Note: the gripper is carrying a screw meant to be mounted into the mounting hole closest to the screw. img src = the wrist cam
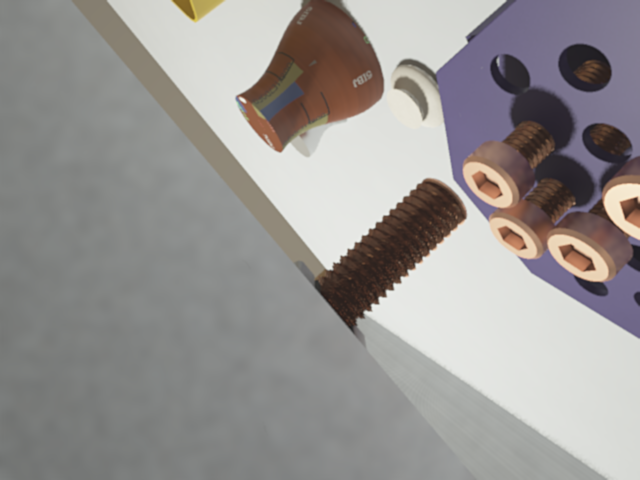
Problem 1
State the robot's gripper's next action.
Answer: Move the screw 1 mm toward the bottom of the picture and 5 mm to the far side. Then guide it straight in.
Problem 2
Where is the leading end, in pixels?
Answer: (445, 199)
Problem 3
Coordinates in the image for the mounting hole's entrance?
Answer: (583, 68)
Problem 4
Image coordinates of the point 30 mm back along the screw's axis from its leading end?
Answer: (363, 275)
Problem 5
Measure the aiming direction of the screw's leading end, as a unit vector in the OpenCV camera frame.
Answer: [0.73, -0.66, 0.17]
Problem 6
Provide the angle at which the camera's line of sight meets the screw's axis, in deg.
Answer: 66°
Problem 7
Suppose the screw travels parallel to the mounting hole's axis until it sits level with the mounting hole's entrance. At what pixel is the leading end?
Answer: (593, 56)
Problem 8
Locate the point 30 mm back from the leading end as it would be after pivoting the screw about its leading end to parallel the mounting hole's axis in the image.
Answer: (364, 276)
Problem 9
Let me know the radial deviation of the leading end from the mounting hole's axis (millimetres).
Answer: 5 mm
